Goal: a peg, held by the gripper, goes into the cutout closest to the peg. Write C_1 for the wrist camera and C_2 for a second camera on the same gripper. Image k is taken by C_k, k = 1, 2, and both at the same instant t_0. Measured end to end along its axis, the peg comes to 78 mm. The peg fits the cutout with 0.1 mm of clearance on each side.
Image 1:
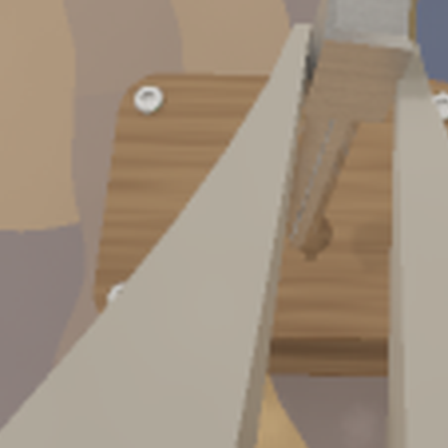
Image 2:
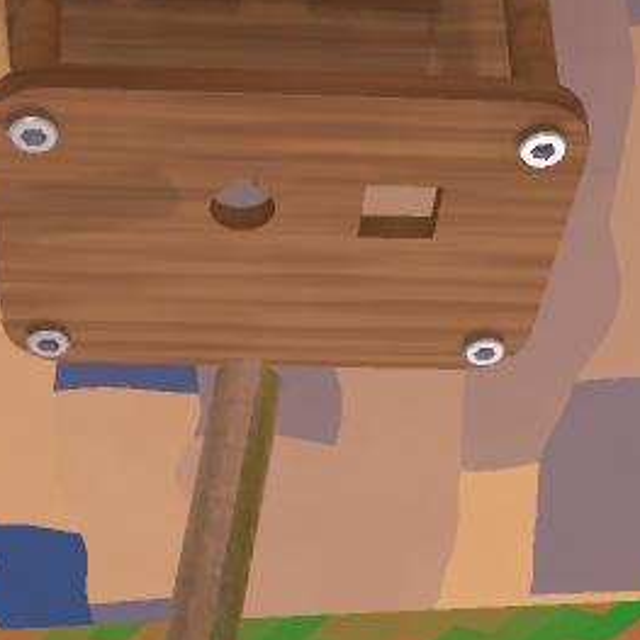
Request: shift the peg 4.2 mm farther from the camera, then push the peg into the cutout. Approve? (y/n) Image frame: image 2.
No. Tilt the peg's back end 10.6° right and 2.4° closer to the camera, pivoting on its tip. Then make that move, and push it straight in.
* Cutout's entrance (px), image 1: (311, 233)
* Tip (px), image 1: (298, 218)
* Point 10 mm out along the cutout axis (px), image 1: (307, 218)
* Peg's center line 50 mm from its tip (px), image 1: (340, 96)
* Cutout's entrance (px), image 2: (242, 208)
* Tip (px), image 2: (249, 380)
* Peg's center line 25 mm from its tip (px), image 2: (208, 596)
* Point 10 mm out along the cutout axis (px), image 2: (244, 281)
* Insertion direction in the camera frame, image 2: [-0.03, -0.91, 0.41]
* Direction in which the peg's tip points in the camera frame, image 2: [0.15, -0.91, 0.37]
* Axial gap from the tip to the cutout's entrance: 25.9 mm
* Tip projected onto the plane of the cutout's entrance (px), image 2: (244, 182)
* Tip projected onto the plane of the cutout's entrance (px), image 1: (310, 257)
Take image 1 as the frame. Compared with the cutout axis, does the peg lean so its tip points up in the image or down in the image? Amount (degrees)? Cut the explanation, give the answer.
Down, 2.9°
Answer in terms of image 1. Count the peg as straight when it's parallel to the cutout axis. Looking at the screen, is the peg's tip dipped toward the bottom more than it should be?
Yes
